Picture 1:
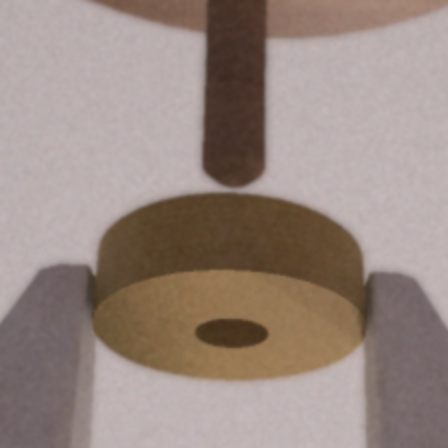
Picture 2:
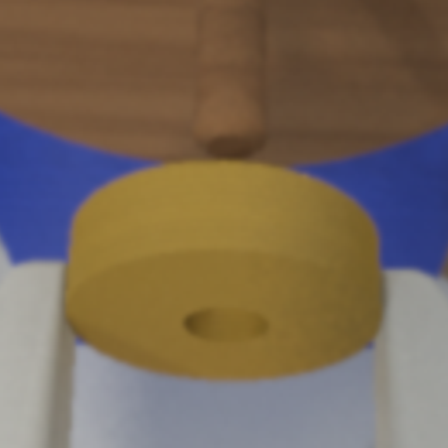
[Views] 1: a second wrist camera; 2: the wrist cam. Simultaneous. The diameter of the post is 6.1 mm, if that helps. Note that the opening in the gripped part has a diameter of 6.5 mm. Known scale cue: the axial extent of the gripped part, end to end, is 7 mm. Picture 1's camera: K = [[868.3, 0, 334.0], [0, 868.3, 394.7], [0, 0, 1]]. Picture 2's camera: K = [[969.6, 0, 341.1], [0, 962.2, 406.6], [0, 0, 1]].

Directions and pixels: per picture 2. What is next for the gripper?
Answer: It's lined up and straight, so slide it straight on.
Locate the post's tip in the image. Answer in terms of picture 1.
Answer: (233, 177)
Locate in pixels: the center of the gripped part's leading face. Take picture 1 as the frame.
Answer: (232, 262)
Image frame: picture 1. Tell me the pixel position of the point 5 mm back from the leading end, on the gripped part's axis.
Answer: (232, 312)
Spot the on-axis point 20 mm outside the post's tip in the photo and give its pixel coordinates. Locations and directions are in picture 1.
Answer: (229, 375)
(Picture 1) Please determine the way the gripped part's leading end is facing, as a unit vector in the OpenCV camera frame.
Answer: [-0.02, -0.94, 0.34]
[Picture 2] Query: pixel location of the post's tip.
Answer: (230, 148)
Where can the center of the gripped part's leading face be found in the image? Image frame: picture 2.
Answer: (227, 244)
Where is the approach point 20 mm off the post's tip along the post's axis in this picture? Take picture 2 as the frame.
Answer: (227, 373)
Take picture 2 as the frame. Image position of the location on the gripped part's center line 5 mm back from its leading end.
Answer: (226, 301)
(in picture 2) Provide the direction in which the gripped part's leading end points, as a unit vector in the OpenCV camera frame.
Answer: [-0.02, -0.94, 0.34]
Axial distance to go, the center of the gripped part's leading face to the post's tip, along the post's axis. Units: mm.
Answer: 9.0 mm
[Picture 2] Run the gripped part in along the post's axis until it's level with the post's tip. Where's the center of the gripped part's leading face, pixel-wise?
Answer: (229, 148)
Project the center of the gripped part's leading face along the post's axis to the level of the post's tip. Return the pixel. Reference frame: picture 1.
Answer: (234, 177)
